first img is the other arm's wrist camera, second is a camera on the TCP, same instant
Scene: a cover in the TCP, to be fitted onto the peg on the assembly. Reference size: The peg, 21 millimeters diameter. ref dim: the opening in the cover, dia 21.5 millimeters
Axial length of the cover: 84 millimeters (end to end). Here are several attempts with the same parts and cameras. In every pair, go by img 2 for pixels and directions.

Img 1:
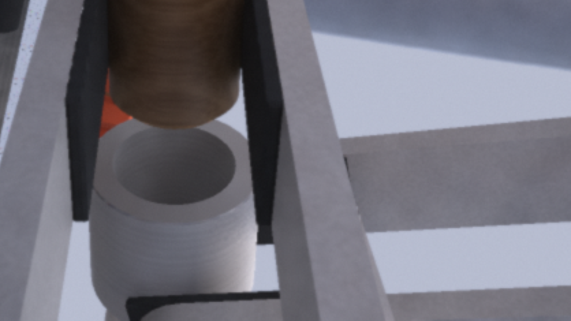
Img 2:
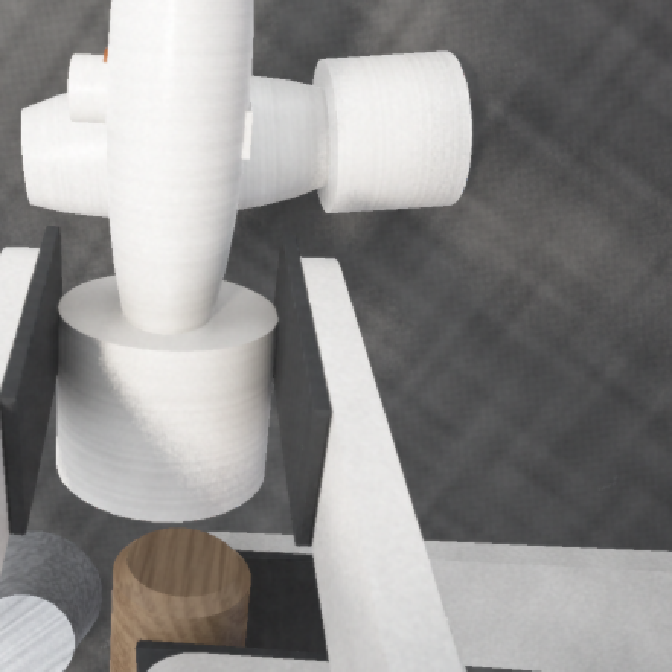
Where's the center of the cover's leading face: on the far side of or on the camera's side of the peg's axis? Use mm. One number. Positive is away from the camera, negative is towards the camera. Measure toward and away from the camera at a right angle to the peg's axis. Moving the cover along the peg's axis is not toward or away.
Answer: 0.2

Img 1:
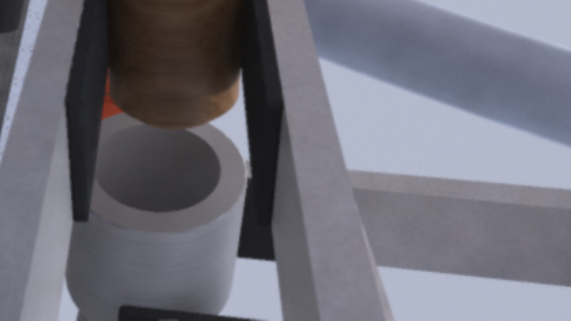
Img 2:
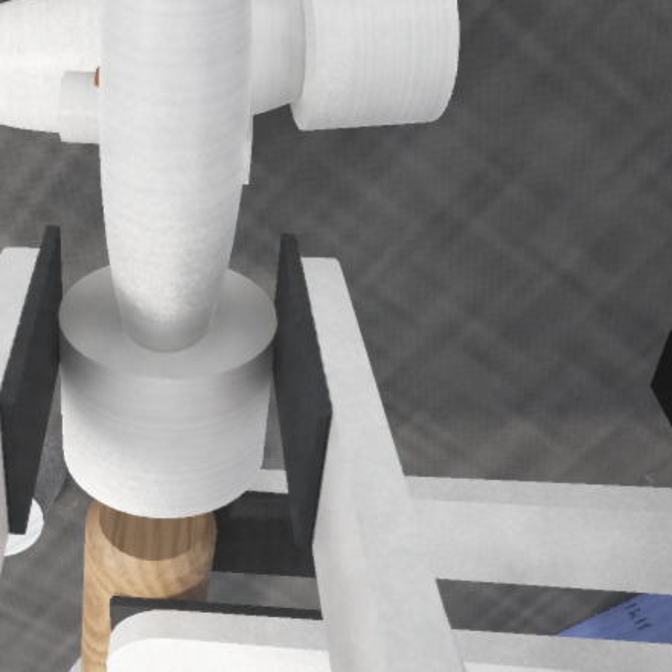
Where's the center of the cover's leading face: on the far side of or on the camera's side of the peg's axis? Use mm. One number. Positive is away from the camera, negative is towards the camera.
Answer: 2.7

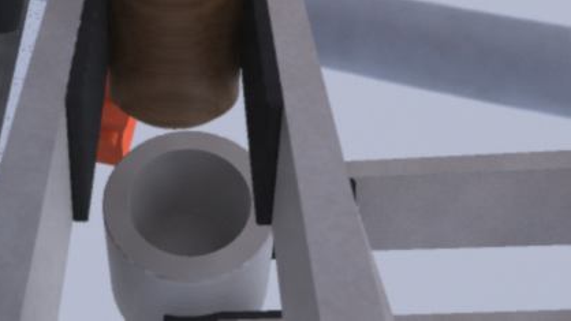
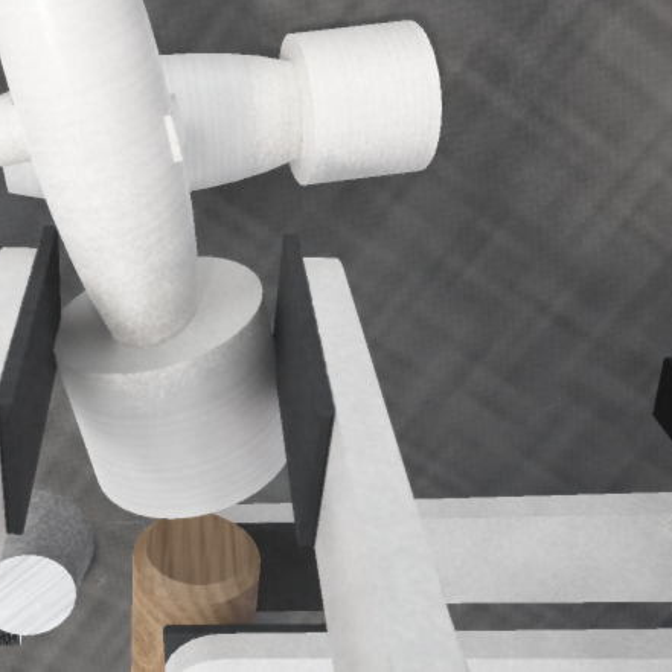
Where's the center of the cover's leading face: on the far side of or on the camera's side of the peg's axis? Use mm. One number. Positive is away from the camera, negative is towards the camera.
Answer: -3.0

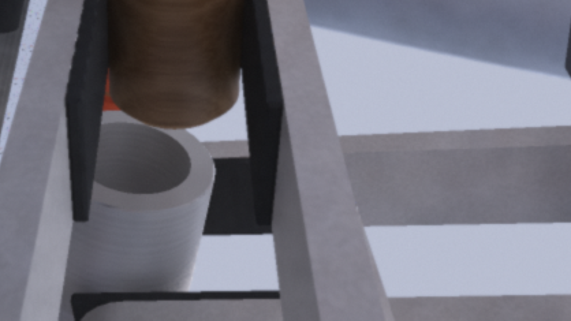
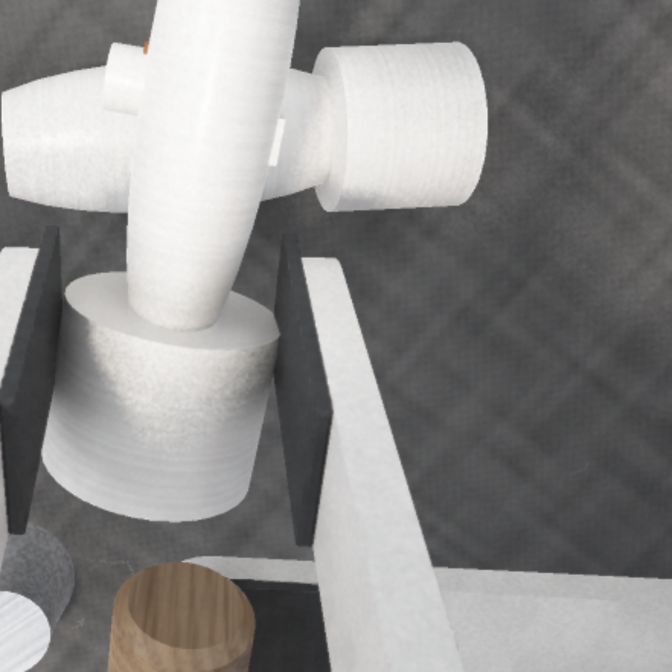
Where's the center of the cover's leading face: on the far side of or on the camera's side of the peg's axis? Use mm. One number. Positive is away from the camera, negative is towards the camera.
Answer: 7.3

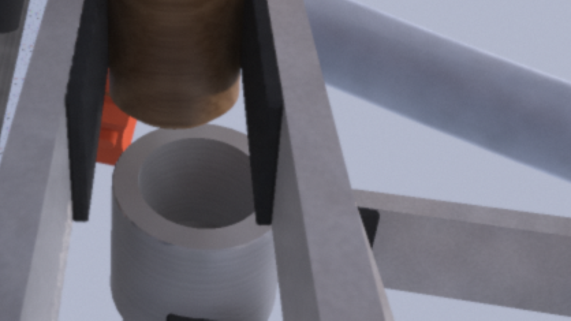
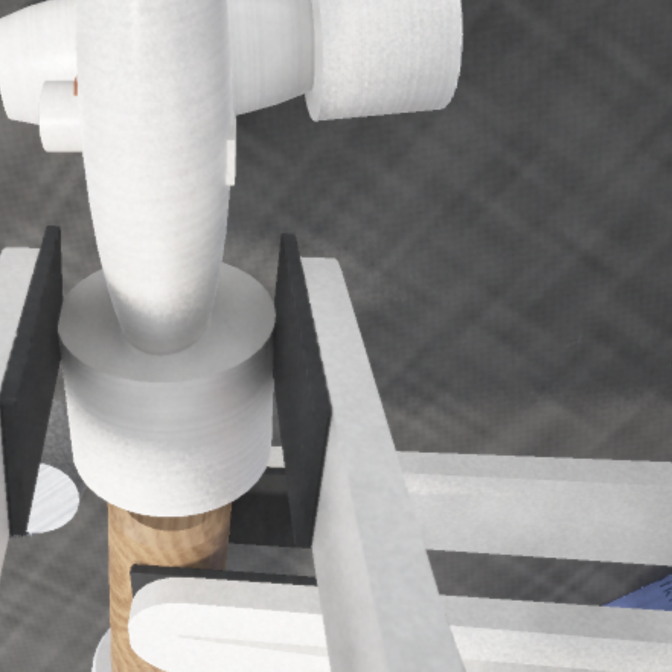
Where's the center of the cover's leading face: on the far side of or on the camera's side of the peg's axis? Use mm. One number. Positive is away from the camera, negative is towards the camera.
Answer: -4.9

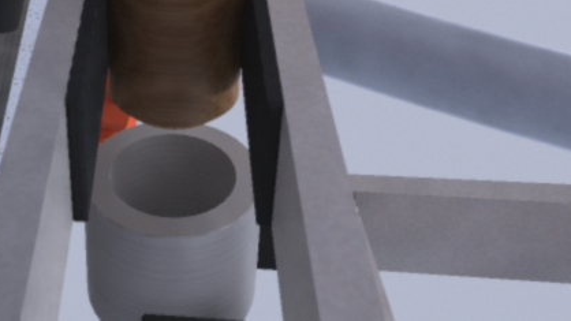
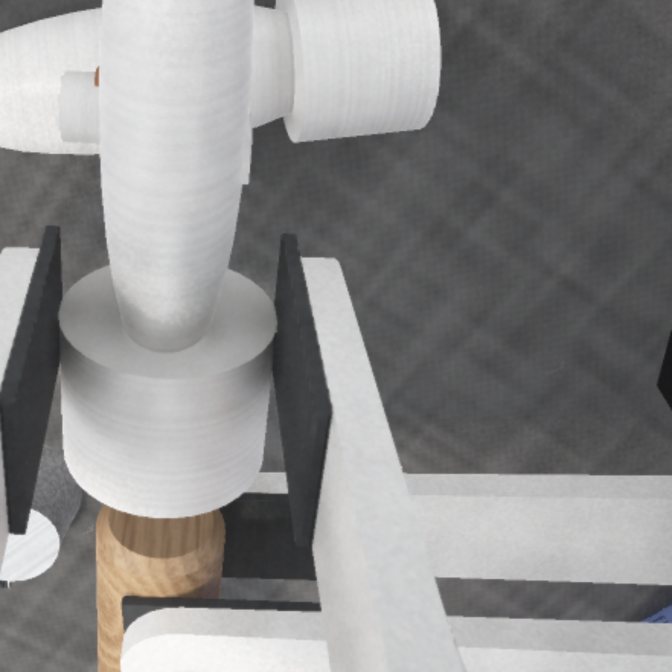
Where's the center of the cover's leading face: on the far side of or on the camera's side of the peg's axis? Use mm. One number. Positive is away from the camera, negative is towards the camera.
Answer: 0.0
